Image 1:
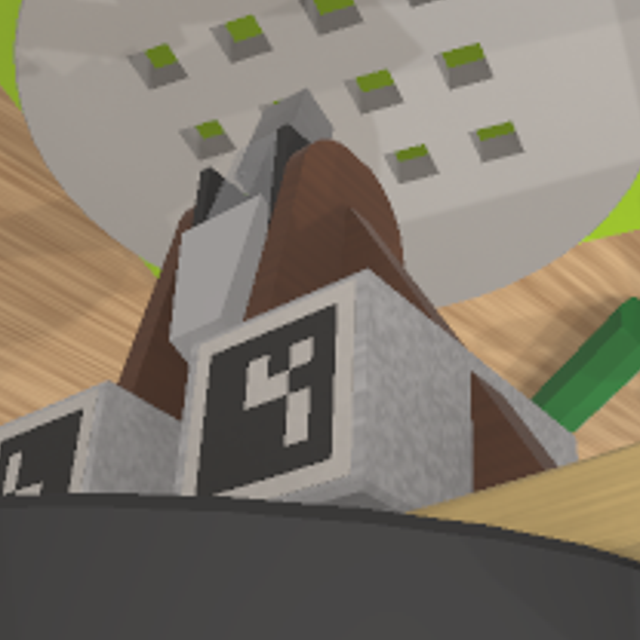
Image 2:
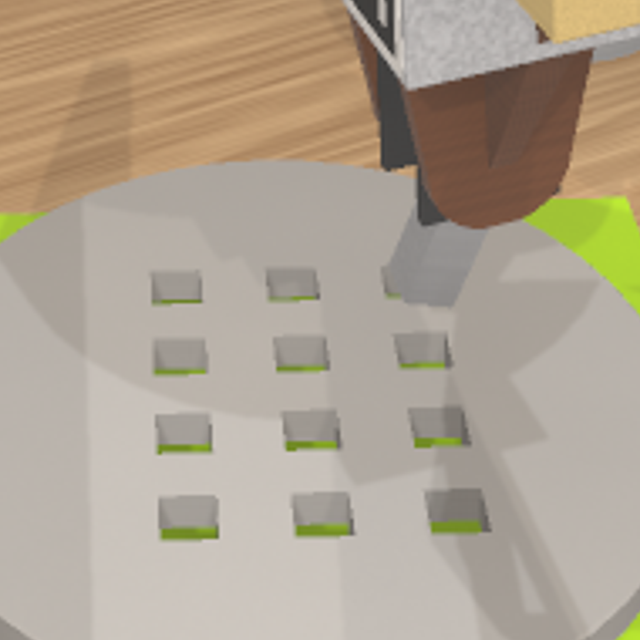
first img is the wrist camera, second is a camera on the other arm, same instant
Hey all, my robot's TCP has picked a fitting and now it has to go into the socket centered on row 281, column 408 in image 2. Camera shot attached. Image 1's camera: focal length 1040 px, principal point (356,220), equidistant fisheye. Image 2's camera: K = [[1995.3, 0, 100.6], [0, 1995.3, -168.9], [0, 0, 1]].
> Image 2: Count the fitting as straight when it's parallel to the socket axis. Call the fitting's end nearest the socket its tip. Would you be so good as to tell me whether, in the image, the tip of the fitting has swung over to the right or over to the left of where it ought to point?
It has swung 17° over to the left.

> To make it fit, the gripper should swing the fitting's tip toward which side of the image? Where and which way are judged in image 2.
Right

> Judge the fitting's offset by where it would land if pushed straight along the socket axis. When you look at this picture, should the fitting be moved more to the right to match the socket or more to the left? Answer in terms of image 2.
left

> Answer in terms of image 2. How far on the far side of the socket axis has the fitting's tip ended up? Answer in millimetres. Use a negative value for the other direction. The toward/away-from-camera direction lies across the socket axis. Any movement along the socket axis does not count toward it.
-22.8
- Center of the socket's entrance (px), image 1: (157,67)
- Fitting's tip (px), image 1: (299,118)
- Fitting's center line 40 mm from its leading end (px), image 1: (230,306)
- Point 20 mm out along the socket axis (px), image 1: (129,165)
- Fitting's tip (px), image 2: (419,287)
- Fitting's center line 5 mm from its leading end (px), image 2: (434,255)
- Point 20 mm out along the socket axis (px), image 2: (413,155)
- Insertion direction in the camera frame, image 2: [0.03, 0.89, 0.44]
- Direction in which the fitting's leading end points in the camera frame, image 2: [-0.25, 0.84, 0.47]
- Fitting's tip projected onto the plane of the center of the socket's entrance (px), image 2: (414,403)
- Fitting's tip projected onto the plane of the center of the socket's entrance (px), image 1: (310,32)
